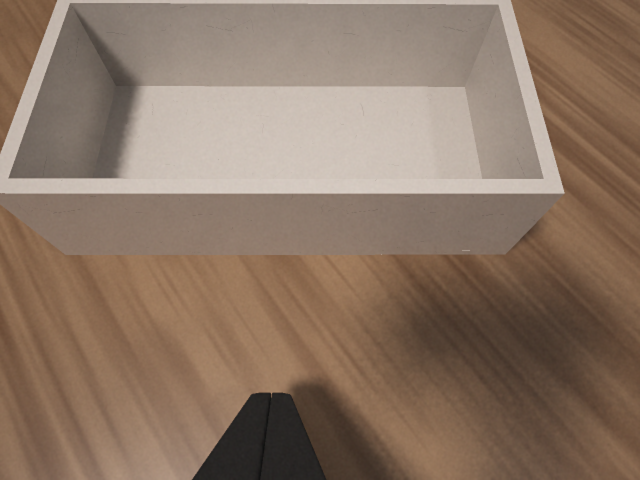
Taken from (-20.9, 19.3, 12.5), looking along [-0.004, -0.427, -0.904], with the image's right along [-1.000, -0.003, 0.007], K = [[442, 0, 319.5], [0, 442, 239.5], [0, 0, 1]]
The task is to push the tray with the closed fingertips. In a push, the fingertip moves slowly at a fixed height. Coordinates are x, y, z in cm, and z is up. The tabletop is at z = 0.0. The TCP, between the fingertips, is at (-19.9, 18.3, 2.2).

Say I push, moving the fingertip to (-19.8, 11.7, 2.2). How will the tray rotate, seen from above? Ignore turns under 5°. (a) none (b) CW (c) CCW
a
